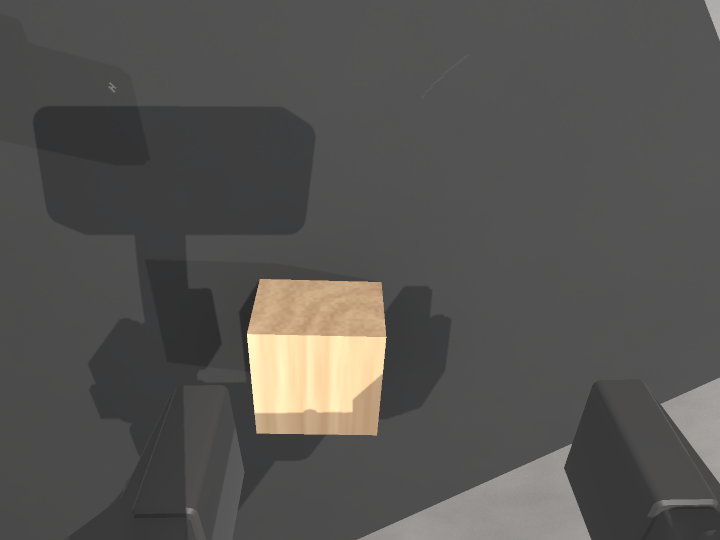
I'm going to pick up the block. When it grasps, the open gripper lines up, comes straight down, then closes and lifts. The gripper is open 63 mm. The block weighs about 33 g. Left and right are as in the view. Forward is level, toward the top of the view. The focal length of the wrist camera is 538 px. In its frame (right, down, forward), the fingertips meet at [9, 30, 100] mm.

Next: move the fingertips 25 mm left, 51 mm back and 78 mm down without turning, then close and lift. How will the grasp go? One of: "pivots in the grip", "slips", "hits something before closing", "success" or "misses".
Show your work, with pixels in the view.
Open fingertips: [222, 348] and [398, 345]
Their height above the table: 7 mm
Way in: clear.
The fingers overlap it by 21 mm from their tips.
Width at the pads: 41 mm
Once gripped, the pads press on it head-on.
Weight: about 33 g
Center of mass: [318, 357], 1 mm horizontally from the middle of where it's gripped
The pads can hold that.
Answer: success

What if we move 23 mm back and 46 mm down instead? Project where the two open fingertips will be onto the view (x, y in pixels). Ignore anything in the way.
[276, 352] and [500, 349]

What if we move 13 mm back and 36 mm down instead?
[268, 350] and [515, 347]

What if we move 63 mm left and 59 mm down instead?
[41, 259] and [272, 257]

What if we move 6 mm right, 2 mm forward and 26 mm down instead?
[283, 330] and [564, 327]

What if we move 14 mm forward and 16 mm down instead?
[241, 318] and [564, 315]
